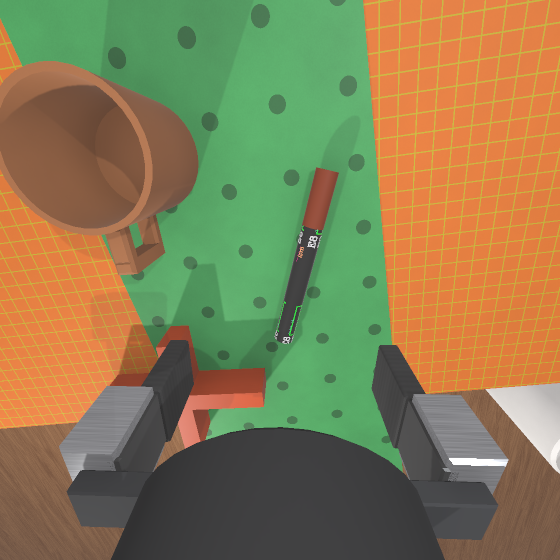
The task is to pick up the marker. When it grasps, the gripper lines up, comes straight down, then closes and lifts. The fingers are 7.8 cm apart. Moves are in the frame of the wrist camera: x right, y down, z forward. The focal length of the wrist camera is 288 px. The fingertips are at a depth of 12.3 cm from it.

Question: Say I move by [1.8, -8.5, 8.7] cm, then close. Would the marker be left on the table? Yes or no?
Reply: No

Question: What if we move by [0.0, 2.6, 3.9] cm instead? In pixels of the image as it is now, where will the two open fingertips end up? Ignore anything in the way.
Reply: [212, 389] and [351, 392]

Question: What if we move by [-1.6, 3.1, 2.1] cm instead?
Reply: [171, 412] and [328, 417]
